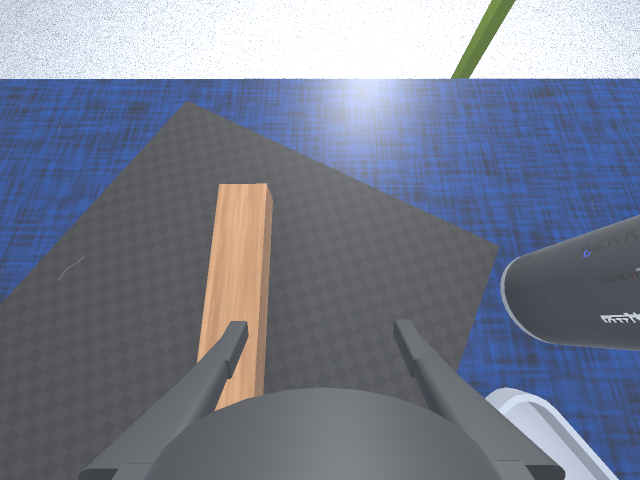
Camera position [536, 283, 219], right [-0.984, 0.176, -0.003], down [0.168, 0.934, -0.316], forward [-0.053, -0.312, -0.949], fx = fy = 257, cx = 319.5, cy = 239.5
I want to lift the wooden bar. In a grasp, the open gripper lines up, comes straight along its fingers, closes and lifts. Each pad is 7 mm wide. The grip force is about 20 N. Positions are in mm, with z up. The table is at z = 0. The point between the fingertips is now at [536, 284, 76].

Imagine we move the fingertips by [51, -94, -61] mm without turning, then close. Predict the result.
It's held firmly, and lifts cleanly.

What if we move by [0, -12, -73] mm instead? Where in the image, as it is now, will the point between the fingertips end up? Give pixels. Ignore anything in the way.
[318, 311]

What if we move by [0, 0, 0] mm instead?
[320, 329]

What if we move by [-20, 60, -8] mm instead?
[384, 450]

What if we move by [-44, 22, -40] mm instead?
[392, 349]

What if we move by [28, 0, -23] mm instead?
[275, 336]

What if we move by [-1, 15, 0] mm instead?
[328, 359]

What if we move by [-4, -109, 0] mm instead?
[296, 154]

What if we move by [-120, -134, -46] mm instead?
[427, 145]
